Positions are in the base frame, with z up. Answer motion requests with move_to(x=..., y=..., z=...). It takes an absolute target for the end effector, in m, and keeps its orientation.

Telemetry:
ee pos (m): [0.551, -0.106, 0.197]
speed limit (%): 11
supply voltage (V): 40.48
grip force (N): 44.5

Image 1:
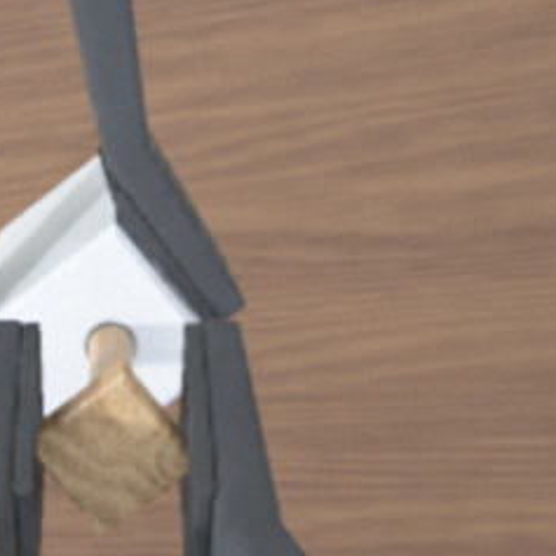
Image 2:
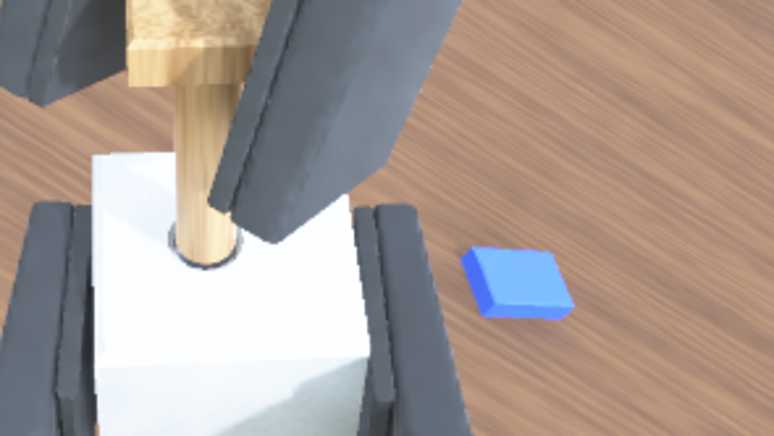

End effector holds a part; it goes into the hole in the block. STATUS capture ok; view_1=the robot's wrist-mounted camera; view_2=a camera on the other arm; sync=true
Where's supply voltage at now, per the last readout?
40.48 V
